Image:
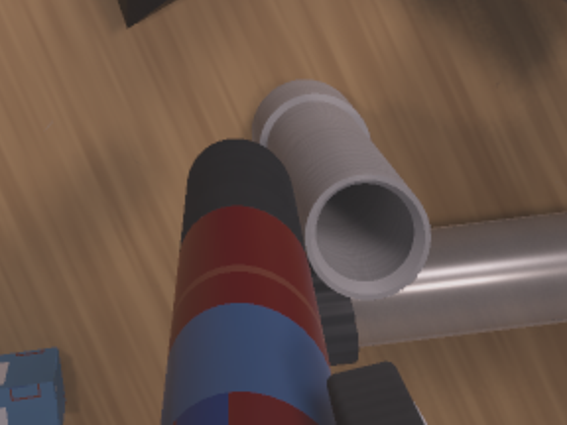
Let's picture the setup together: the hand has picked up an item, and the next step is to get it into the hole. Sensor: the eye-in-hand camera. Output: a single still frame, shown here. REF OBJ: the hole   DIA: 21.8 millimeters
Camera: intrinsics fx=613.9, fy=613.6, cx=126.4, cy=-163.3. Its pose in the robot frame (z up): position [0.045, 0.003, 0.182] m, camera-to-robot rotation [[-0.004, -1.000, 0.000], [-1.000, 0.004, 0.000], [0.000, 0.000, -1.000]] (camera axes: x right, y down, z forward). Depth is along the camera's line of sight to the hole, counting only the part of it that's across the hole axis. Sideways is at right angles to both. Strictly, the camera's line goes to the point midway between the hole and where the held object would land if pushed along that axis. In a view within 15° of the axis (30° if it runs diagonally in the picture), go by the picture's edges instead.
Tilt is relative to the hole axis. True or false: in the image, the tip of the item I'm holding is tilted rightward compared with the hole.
True
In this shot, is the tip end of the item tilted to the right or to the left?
It's tilted to the right.
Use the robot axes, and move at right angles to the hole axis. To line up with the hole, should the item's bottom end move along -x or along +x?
-x
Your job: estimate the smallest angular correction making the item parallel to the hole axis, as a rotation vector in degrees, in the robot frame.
[9, -2, 0]
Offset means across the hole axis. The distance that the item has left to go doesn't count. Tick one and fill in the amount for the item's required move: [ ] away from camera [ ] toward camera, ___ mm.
Away from camera, 28 mm
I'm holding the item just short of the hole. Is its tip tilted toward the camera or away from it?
Away from the camera.
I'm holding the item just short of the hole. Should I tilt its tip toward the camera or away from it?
Toward the camera.
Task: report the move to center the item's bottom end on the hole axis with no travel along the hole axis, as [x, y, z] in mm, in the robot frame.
[-16.6, -30.0, 0.0]
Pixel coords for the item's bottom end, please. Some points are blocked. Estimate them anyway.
(239, 190)
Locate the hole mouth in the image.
(367, 237)
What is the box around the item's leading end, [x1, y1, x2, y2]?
[187, 137, 292, 243]
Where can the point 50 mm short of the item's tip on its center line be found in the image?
(250, 415)
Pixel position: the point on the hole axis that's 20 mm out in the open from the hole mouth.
(410, 307)
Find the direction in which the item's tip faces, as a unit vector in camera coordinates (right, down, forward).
[0.15, 0.03, 0.99]
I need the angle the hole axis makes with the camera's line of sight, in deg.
37 deg
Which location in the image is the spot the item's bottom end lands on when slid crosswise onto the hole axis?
(389, 272)
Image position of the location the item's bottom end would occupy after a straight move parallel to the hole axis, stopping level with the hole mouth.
(230, 161)
